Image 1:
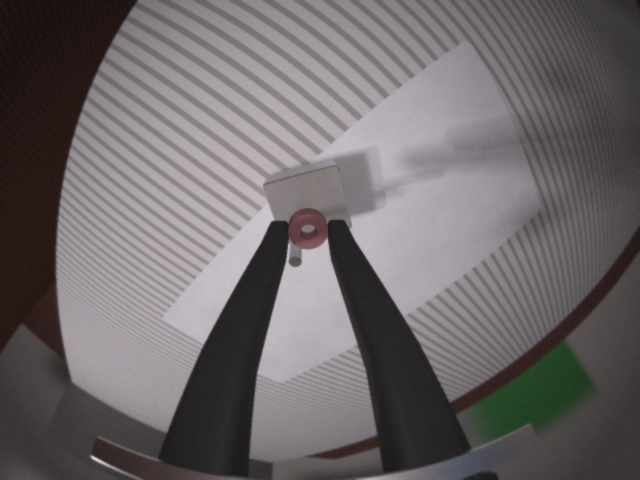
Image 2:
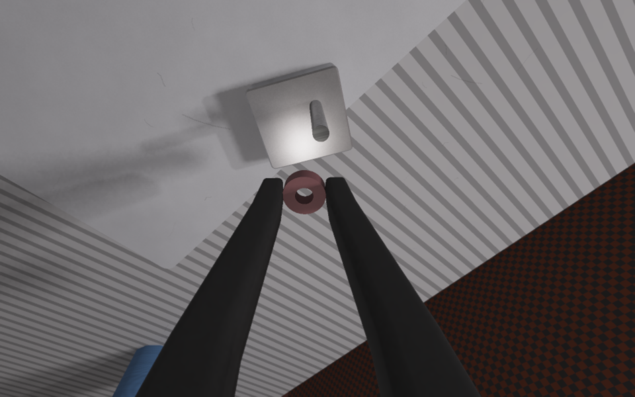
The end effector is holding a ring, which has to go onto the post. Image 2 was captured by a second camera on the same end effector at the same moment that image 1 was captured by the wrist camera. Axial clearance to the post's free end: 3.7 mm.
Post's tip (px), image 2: [320, 133]
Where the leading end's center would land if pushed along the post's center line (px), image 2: [304, 184]
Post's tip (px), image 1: [295, 261]
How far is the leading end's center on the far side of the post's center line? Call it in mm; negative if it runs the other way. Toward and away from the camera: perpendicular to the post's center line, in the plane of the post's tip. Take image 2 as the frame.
23.9
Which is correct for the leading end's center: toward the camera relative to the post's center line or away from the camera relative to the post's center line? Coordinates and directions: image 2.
Away
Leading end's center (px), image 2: [304, 188]
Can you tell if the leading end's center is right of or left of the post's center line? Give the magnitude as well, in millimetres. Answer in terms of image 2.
9.1 mm left
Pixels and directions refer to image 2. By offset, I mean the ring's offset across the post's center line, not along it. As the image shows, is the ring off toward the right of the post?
No
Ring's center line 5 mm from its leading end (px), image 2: [304, 193]
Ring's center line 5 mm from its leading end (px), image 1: [308, 230]
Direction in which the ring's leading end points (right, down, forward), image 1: [-0.10, -0.51, 0.85]
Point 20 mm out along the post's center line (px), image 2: [324, 150]
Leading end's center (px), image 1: [307, 225]
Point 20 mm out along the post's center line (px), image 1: [293, 285]
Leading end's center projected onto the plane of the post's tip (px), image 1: [307, 221]
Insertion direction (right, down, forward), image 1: [-0.05, -0.51, 0.86]
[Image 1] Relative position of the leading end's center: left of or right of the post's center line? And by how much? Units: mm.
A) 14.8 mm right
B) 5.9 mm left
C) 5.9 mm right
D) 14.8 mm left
C
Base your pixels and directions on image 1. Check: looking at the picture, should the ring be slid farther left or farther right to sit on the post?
Farther left
